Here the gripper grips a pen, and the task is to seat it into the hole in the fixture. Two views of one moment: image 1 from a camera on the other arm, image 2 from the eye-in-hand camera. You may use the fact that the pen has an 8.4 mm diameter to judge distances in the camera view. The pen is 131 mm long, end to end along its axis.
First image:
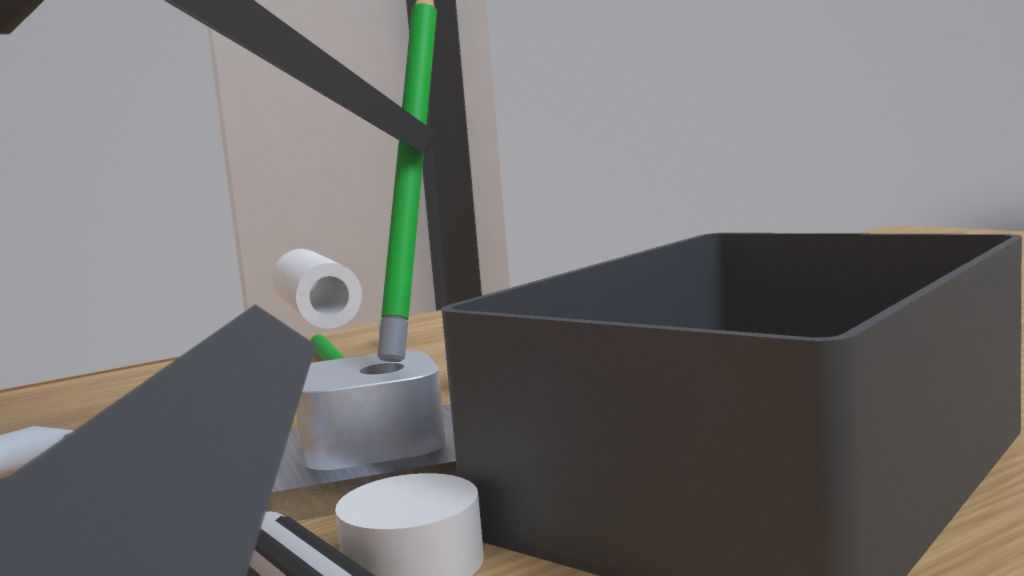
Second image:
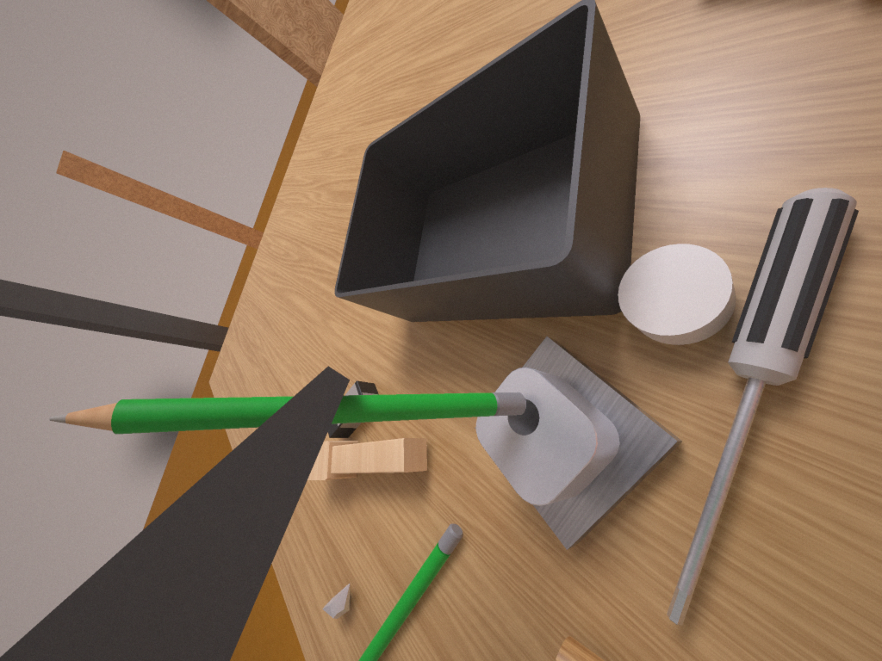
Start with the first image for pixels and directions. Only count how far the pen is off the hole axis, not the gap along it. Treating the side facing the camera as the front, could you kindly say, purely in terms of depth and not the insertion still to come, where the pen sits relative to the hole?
In front of it
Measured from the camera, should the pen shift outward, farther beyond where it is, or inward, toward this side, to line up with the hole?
Outward
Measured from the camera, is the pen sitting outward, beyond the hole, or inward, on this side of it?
Inward
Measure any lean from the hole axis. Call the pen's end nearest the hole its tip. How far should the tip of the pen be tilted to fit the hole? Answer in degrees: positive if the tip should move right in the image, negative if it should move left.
+11.4°
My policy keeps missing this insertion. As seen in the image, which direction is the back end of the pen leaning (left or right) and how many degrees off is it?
Right, 11.4 degrees
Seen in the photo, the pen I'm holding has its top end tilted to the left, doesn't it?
No
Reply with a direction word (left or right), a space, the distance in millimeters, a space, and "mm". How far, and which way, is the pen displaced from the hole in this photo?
right 2.9 mm
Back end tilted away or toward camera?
away
